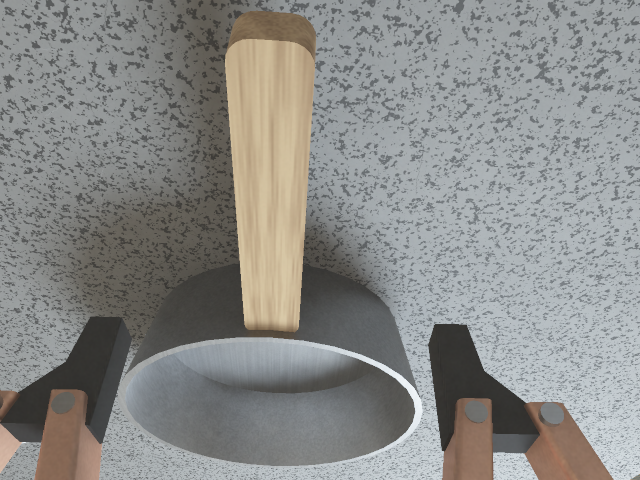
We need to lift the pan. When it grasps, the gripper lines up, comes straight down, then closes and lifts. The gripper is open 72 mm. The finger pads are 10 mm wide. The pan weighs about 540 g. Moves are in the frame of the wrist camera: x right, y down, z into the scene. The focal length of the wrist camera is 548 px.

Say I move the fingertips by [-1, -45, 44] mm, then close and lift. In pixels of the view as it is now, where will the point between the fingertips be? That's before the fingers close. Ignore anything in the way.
[285, 166]

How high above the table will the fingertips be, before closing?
31 mm

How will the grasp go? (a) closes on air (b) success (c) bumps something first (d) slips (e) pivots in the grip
e

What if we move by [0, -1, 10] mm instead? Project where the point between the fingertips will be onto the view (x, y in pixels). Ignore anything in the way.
[281, 322]

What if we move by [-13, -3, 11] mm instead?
[232, 311]

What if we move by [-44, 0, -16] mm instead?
[60, 344]

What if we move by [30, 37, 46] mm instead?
[383, 423]

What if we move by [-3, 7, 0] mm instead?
[268, 360]

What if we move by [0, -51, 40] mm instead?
[288, 145]

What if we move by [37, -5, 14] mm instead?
[423, 303]
